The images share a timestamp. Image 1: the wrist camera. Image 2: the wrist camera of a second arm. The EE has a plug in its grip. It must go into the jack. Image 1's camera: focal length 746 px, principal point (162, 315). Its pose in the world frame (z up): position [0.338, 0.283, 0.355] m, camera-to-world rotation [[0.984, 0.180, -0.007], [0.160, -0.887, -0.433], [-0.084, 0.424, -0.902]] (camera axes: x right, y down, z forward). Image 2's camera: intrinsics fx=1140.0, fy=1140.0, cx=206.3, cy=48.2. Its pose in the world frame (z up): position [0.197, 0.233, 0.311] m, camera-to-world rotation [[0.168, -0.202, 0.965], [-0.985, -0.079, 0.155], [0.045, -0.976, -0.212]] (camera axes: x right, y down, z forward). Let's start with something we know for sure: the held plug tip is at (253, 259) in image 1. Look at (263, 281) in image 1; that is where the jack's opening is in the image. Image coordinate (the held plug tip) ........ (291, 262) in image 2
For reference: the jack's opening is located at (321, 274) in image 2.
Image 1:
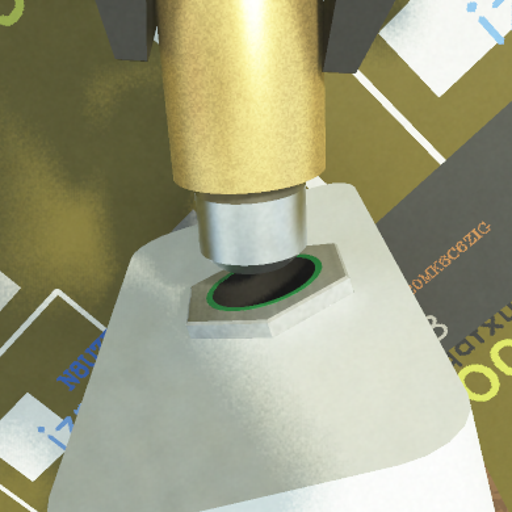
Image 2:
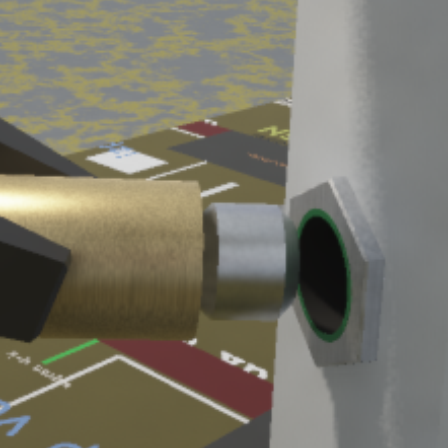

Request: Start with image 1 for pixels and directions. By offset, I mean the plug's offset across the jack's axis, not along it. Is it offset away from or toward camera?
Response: Toward
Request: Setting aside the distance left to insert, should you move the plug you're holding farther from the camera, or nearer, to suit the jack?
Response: Farther
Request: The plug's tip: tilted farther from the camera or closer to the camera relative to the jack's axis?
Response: Farther
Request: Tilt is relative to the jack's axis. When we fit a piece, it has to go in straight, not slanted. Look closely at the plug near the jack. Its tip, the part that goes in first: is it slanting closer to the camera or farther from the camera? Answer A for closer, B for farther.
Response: B
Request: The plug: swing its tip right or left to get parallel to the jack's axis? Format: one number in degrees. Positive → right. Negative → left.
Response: 14
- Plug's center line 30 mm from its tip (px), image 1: (241, 55)
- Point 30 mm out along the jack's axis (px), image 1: (202, 97)
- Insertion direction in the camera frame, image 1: [0.34, 0.86, 0.37]
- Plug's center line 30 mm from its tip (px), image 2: (79, 257)
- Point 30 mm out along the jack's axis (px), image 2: (120, 296)
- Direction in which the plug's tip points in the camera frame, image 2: [0.99, 0.05, 0.11]
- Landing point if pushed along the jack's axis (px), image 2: (322, 259)
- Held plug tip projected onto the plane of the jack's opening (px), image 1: (263, 287)
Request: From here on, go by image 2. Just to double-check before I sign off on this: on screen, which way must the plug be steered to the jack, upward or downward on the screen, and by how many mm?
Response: Downward, 2.1 mm
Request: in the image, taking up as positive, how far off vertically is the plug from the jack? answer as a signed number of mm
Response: +2.1 mm
